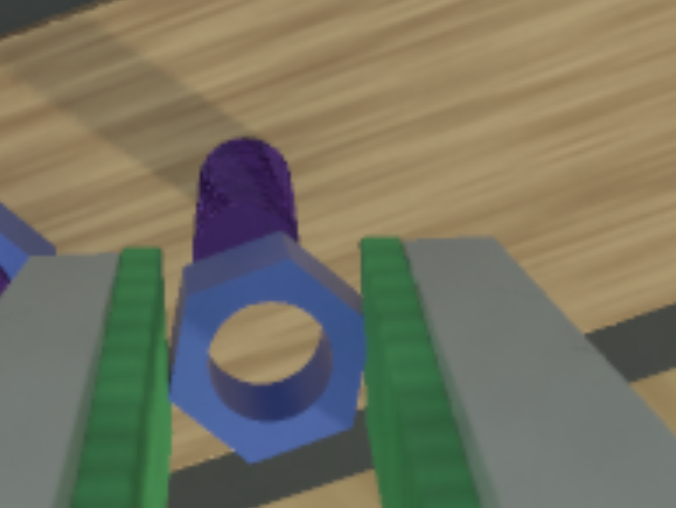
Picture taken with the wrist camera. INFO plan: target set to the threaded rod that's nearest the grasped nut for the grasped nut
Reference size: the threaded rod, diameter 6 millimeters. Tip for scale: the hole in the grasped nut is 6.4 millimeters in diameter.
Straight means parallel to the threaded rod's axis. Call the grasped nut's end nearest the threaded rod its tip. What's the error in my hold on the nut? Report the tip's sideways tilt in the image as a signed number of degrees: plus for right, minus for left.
-4°
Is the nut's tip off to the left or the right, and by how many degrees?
The left, 4°
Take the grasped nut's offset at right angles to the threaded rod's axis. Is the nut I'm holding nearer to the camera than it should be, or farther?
It's farther than it should be.
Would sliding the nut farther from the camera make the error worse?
Yes
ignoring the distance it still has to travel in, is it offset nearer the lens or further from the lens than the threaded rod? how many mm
further from the lens, 3.4 mm
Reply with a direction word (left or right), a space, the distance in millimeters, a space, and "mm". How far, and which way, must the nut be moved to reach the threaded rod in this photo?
left 0.7 mm
